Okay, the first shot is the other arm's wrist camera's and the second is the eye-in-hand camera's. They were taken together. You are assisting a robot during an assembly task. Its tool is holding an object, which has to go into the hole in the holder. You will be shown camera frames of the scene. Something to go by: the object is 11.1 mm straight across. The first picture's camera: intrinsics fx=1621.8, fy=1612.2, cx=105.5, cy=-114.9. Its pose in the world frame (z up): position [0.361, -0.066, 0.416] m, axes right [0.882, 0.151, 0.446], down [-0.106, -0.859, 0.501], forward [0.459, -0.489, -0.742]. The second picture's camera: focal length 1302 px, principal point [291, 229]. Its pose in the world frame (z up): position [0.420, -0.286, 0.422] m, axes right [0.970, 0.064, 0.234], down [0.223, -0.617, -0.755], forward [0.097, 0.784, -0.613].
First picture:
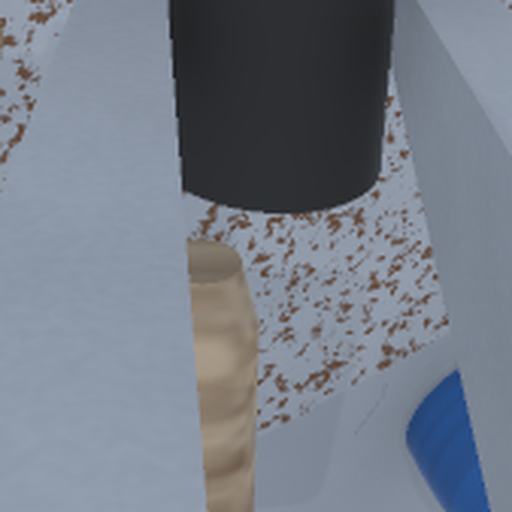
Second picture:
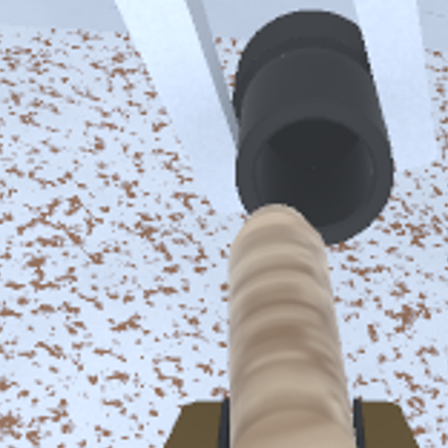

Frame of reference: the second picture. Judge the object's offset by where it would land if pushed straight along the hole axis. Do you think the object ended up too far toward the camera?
No

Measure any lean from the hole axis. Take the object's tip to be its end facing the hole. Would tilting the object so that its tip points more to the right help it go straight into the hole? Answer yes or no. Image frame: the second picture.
yes

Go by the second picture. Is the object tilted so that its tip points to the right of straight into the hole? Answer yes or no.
no

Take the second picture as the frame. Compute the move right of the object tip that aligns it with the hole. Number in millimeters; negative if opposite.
4.7

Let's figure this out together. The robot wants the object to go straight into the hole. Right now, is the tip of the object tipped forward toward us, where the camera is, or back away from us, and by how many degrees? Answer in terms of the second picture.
Forward toward us, 1.9 degrees.

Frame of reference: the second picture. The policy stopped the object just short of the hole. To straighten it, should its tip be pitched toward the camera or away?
Its tip should be pitched away from the camera.
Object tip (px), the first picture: [200, 260]
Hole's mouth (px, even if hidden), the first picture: [266, 162]
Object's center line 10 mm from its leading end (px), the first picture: [198, 353]
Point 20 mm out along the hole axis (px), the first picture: [253, 359]
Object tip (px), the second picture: [275, 233]
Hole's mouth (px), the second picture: [314, 175]
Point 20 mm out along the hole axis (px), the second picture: [317, 242]
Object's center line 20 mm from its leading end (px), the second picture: [282, 318]
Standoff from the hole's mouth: 10.9 mm
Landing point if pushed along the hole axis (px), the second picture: [276, 198]
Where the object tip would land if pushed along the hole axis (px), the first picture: [206, 152]

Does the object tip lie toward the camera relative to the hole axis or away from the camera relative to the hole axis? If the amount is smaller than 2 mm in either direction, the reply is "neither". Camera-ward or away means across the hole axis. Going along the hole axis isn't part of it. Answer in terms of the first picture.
neither

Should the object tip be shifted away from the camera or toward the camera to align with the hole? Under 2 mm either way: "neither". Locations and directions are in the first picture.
neither
